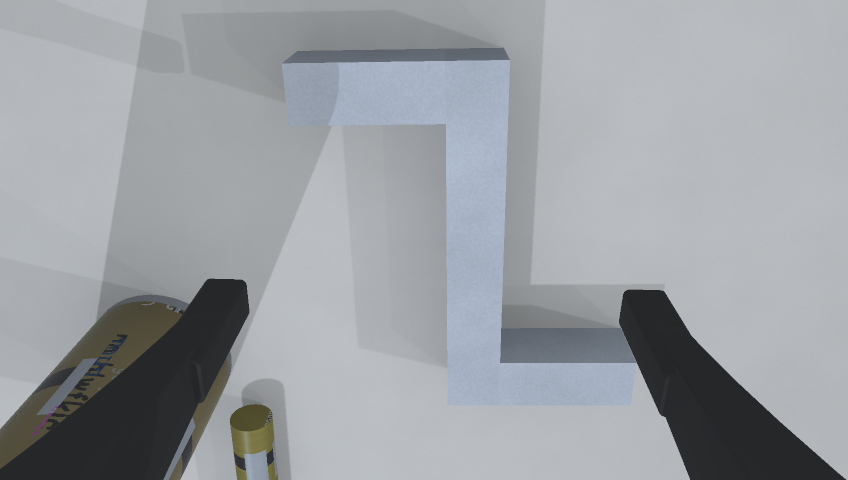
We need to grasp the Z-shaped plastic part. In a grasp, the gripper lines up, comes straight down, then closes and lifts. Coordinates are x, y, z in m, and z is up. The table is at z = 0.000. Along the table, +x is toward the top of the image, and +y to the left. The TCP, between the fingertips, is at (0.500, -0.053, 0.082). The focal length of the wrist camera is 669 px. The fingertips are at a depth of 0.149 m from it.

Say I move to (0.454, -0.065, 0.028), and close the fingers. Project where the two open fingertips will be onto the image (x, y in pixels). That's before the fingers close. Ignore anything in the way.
(346, 338) and (601, 345)

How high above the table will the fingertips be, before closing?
0.028 m

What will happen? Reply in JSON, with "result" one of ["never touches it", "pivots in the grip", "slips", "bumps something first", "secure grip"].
{"result": "never touches it"}
